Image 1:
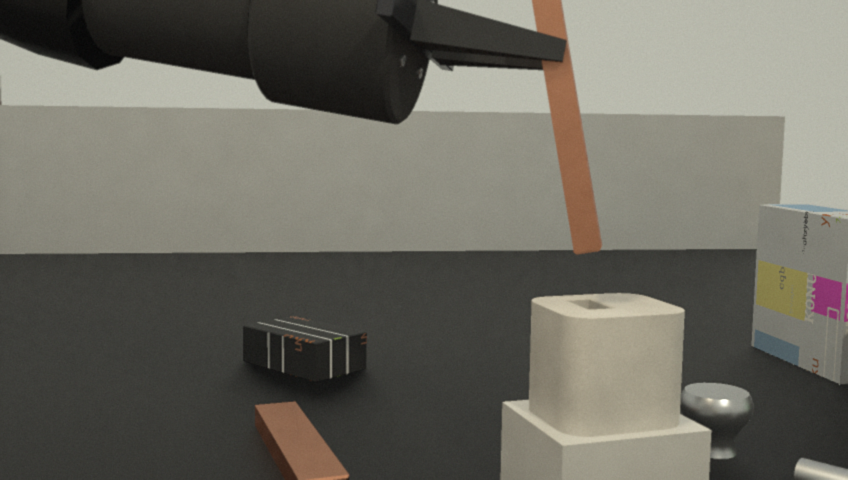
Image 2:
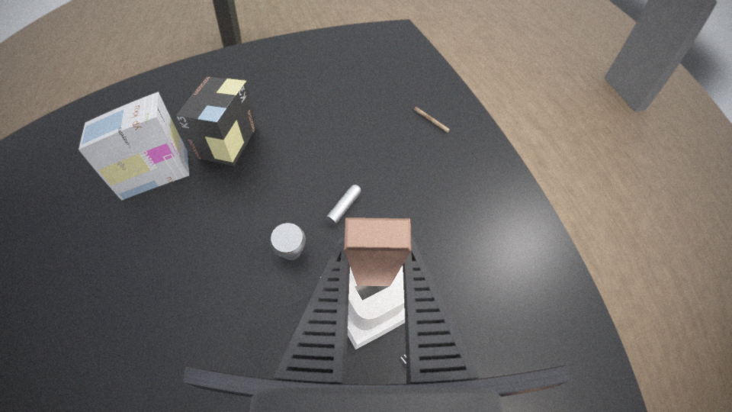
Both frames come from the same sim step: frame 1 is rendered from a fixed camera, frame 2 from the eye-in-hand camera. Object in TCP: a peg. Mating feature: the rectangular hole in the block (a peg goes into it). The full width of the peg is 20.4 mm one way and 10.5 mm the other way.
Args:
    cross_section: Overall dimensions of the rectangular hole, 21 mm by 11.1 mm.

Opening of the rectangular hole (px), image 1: (589, 303)
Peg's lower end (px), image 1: (588, 251)
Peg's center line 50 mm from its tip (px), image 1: (568, 126)
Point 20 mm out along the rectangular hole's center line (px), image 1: (590, 253)
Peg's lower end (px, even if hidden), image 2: (373, 277)
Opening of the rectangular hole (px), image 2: (371, 286)
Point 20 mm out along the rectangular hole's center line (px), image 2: (374, 276)
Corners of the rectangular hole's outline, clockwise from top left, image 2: (354, 286), (381, 272), (389, 286), (362, 300)
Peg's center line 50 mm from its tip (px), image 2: (375, 264)
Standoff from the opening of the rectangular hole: 20.9 mm
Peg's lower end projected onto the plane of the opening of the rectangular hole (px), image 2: (371, 287)
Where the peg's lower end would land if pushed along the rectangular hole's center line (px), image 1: (587, 303)

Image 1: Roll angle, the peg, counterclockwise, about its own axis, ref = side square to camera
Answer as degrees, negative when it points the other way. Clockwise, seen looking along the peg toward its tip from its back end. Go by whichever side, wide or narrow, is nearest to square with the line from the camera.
-3

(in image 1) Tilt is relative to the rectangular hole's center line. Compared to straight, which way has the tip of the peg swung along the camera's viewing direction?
Toward the camera

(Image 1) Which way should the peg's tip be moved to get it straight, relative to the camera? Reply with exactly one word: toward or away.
away

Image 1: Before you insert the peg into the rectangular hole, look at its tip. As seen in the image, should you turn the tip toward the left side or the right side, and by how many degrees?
The left side, 11 degrees

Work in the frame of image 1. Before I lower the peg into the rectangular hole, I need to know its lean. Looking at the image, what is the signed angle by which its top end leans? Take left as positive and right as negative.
11°

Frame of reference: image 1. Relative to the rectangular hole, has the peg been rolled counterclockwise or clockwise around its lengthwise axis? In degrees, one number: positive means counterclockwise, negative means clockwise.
-30

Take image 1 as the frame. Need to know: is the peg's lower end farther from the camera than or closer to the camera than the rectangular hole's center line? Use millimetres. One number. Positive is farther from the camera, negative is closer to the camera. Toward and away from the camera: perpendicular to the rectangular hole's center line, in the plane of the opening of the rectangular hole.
0.5

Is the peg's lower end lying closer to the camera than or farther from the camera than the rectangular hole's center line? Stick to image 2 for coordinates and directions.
Closer

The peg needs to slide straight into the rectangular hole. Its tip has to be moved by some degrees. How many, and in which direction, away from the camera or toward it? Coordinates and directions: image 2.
12 degrees, toward the camera.

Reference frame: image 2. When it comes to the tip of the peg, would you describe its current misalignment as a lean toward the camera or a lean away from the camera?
Away
